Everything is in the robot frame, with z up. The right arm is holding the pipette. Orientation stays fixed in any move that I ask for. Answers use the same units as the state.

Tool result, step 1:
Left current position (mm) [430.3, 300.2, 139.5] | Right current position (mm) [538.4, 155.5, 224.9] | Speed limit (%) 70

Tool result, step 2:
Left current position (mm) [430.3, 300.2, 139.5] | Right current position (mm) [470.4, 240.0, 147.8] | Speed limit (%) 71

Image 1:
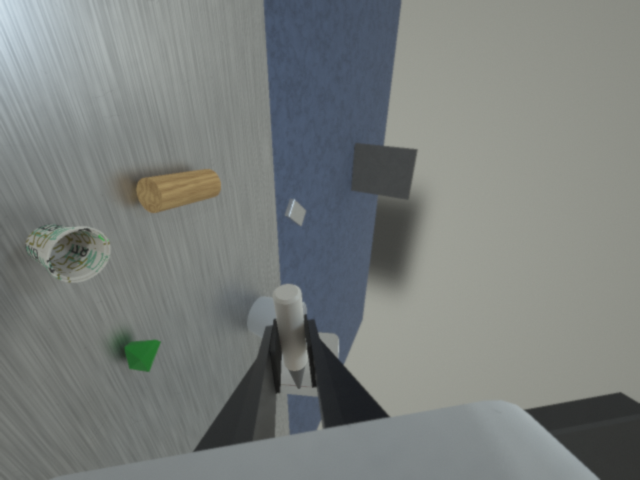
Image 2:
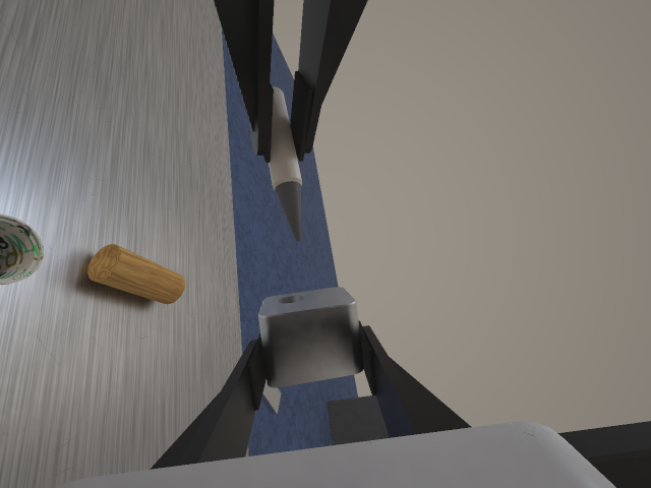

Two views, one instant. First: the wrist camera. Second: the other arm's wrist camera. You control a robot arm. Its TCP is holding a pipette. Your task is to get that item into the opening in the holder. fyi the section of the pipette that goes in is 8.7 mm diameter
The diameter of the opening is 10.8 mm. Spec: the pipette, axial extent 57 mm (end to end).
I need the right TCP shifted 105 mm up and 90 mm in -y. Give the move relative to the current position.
[0.0, -90.0, 105.0]
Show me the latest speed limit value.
71%
